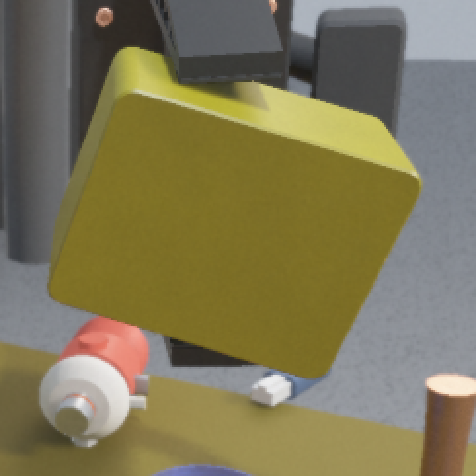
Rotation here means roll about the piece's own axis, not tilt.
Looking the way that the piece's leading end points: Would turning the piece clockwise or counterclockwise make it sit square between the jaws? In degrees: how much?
Clockwise, 20°

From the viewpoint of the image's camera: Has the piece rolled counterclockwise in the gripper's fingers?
No
